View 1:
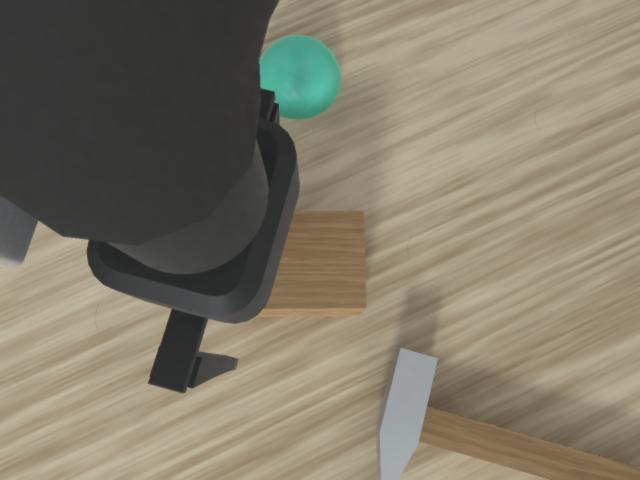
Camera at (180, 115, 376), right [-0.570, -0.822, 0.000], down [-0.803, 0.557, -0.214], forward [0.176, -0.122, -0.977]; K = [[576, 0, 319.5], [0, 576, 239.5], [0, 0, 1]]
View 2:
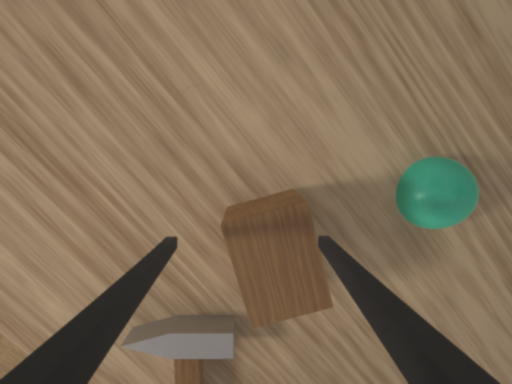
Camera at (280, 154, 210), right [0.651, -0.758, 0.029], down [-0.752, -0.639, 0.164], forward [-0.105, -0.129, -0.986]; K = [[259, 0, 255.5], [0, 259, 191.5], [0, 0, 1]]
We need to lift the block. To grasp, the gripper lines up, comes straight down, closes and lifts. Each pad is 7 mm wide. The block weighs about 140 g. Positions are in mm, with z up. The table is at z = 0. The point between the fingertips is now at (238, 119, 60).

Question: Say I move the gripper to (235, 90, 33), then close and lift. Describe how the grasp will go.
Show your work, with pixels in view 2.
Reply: Open fingertips: (216, 255) and (333, 254)
Their height above the table: 33 mm
Way in: clear.
The fingers overlap it by 21 mm from their tips.
Width at the pads: 60 mm
Once gripped, the pads press on it about 15° from head-on.
Weight: about 140 g
Center of mass: (274, 251), 0 mm horizontally from the middle of where it's gripped
The pads can hold that.
Answer: It's held firmly, and lifts cleanly.
